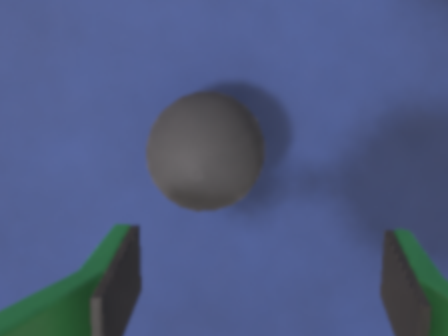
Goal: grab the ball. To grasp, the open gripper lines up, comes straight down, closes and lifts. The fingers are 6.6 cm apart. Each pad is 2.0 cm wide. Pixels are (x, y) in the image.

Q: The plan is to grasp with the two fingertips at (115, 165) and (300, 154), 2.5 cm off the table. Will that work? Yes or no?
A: Yes
